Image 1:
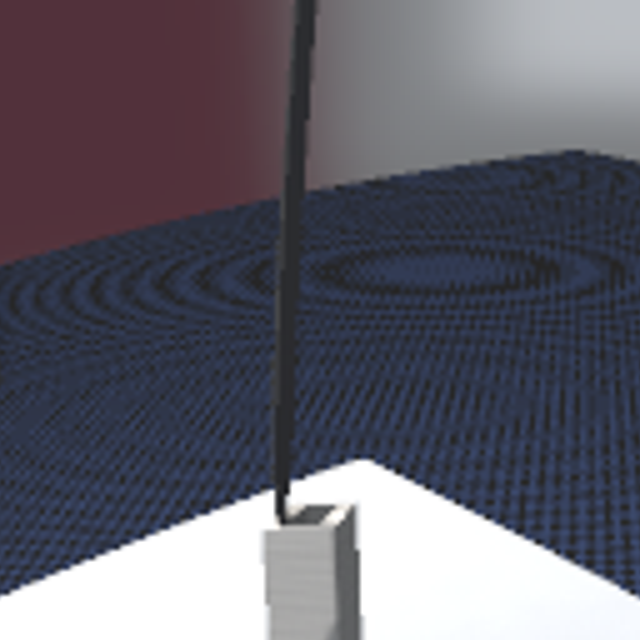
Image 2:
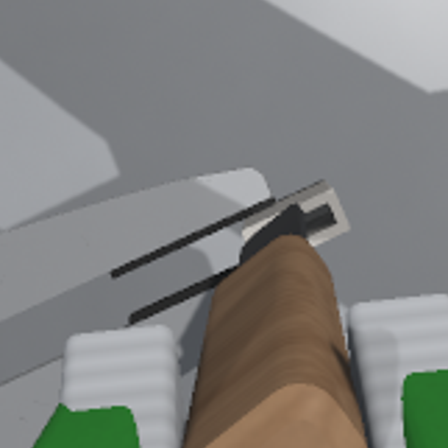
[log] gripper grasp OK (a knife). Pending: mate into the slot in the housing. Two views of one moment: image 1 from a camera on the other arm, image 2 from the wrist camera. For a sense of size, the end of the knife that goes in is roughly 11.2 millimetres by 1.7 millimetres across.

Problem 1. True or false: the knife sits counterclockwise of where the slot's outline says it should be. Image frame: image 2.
True.

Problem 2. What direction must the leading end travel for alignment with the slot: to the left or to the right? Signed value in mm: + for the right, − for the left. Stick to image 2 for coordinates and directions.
3.8

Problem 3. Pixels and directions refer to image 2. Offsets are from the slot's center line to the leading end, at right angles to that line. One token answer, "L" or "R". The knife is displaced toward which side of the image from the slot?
L

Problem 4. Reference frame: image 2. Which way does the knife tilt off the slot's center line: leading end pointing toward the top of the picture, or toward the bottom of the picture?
up

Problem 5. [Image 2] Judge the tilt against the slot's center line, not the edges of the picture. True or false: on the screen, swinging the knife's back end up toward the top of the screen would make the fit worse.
False

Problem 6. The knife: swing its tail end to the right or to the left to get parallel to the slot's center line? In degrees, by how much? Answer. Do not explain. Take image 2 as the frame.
0°

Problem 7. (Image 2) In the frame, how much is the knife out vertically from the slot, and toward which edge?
1.2 mm, toward the top edge

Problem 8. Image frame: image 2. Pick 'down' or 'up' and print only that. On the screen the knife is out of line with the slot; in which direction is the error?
up
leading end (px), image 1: (280, 515)
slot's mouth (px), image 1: (312, 514)
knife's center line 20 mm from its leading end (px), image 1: (286, 310)
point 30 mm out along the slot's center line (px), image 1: (303, 213)
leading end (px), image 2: (272, 222)
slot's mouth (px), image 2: (295, 230)
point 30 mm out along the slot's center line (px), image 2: (299, 244)
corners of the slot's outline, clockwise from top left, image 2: (254, 236), (328, 202), (337, 223), (263, 258)
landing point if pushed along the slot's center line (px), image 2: (272, 222)
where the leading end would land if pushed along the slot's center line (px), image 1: (280, 520)

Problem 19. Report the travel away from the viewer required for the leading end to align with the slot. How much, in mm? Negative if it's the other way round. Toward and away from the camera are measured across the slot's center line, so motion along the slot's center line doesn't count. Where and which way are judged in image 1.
2.4

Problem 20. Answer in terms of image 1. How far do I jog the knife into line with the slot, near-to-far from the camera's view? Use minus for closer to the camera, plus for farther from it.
+2.4 mm

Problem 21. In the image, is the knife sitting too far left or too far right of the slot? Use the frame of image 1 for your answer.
Left

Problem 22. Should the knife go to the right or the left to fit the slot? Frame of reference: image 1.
It should go to the right.

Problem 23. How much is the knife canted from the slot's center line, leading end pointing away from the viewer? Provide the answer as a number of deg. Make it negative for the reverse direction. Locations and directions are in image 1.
3
